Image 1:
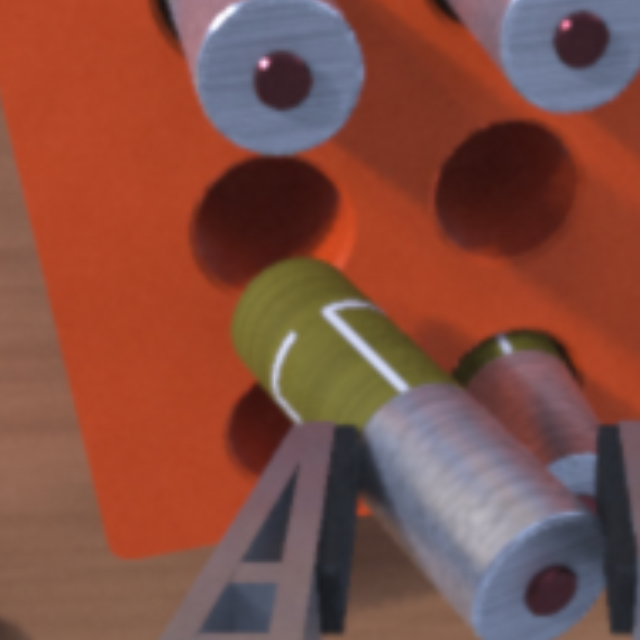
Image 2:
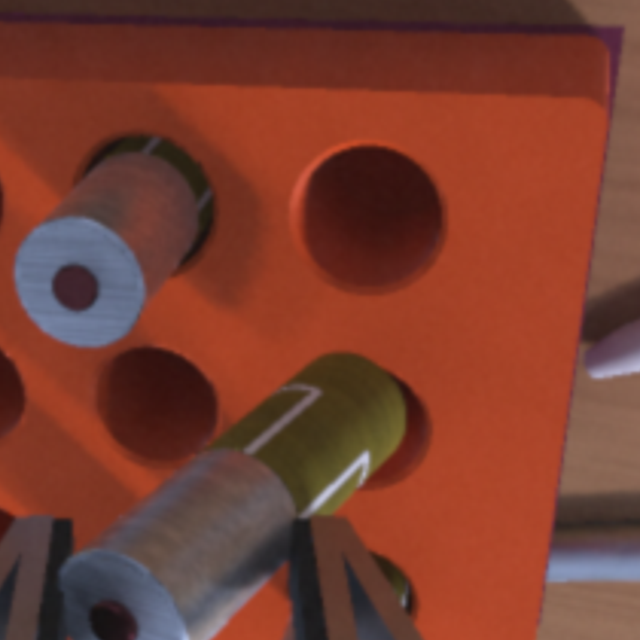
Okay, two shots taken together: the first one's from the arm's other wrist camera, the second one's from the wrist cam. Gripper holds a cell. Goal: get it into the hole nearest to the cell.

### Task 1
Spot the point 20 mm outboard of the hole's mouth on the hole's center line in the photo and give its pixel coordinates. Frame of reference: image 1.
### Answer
(305, 322)
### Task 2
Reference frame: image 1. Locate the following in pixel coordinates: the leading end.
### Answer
(291, 316)
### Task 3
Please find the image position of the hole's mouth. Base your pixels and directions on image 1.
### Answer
(273, 231)
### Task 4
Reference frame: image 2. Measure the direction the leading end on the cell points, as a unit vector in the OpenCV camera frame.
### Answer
[0.51, -0.47, 0.72]
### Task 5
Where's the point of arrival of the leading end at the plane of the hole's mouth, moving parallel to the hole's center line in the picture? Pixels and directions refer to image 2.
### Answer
(360, 380)
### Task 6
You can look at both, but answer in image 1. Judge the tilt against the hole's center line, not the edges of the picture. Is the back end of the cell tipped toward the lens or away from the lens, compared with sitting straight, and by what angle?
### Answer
Away from the lens, 4°
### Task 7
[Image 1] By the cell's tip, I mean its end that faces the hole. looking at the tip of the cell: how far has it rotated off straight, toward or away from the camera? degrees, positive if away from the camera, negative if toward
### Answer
-4°
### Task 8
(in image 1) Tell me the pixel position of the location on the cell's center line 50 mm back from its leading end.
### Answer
(546, 586)
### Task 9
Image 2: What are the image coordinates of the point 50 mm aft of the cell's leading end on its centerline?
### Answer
(117, 621)
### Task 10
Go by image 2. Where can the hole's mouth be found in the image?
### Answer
(358, 427)
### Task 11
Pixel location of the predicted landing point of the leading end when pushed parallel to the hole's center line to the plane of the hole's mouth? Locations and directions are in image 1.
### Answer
(280, 283)
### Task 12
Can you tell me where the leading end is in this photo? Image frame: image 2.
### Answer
(350, 408)
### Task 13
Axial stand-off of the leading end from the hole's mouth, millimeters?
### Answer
7 mm
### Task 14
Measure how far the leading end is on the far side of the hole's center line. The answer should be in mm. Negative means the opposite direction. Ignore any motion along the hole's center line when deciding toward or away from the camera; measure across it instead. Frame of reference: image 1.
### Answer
6
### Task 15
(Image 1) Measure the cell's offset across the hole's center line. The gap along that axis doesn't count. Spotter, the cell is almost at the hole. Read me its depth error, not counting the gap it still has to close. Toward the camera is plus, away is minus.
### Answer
-6 mm
